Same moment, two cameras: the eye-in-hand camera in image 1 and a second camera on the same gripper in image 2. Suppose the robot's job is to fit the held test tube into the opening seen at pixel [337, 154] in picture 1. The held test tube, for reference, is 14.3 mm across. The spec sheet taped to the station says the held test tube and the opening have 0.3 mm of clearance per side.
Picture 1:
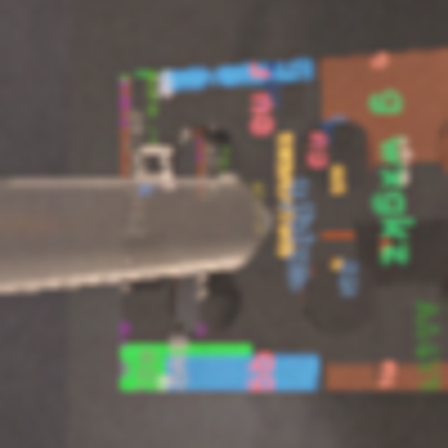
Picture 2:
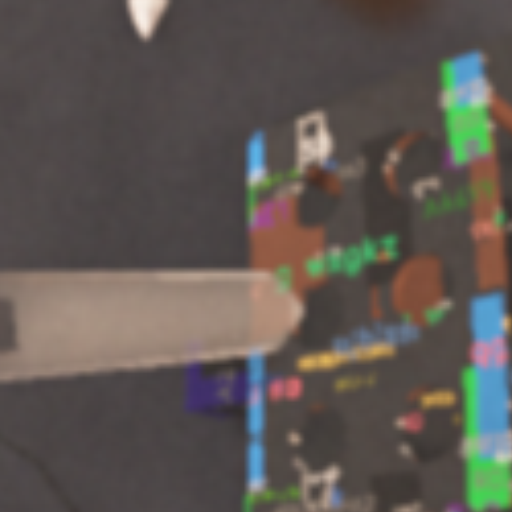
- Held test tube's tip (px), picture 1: (264, 220)
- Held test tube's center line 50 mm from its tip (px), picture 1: (81, 231)
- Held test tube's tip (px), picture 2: (295, 310)
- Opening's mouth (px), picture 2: (317, 315)
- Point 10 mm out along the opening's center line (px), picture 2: (288, 304)
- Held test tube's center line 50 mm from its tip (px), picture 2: (127, 319)
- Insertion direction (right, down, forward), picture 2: [0.76, 0.24, 0.60]
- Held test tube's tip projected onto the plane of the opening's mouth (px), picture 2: (373, 338)
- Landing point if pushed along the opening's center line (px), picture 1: (299, 232)
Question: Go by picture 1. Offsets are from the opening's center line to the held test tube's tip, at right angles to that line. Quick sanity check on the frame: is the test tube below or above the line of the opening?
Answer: Below
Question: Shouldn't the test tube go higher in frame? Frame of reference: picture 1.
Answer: Yes
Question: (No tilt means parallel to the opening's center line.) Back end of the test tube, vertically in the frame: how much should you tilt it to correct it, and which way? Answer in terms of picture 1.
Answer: 6°, up
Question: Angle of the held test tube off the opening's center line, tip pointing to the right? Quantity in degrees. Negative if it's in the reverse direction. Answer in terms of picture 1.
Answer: 16
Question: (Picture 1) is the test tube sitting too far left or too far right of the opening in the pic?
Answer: too far left
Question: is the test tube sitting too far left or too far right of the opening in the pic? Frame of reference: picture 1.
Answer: too far left
